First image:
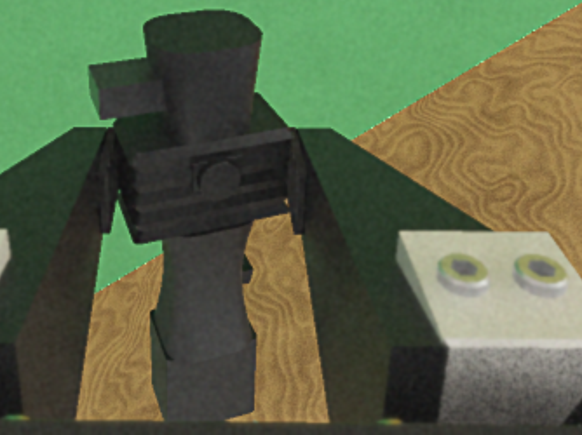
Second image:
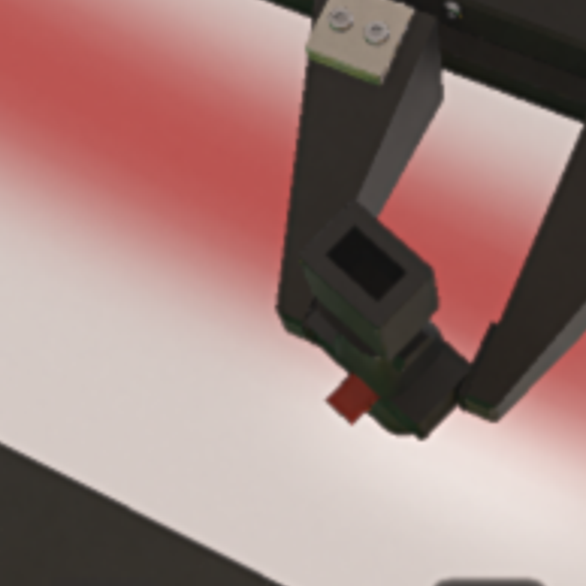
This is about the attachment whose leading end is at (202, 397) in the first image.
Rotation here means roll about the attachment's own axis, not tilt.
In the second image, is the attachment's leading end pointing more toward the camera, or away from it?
toward

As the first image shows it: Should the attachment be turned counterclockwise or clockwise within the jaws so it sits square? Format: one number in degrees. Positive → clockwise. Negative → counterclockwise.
18.7

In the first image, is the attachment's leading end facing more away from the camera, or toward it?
away

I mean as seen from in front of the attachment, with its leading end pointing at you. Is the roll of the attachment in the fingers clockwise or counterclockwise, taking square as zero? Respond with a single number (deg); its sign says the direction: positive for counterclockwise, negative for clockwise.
-18.7

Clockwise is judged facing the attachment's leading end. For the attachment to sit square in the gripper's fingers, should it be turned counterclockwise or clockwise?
counterclockwise

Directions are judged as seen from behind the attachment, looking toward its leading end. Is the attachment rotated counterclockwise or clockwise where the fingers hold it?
counterclockwise
